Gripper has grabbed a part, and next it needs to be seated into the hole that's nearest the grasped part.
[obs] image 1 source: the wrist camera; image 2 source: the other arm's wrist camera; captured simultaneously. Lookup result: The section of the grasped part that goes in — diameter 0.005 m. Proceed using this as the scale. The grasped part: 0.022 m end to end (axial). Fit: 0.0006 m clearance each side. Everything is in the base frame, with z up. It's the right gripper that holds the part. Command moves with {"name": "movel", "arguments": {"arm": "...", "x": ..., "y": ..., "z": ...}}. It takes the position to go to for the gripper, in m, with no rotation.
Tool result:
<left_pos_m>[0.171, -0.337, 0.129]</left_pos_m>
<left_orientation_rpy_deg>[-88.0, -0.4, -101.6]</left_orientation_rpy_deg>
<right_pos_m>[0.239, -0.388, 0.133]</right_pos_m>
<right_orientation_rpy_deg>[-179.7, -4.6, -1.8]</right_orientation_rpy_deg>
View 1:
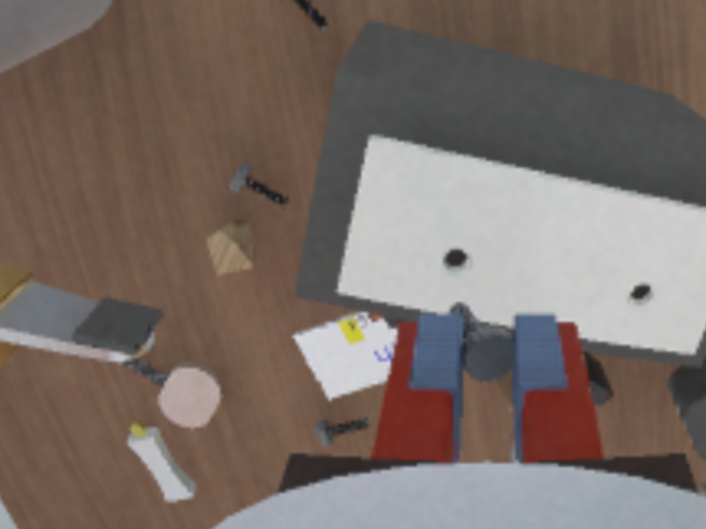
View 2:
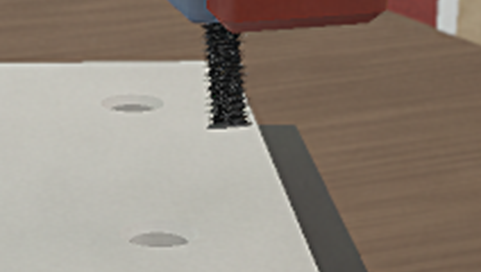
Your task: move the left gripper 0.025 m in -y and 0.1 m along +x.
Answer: {"name": "movel", "arguments": {"arm": "left", "x": 0.271, "y": -0.362, "z": 0.129}}
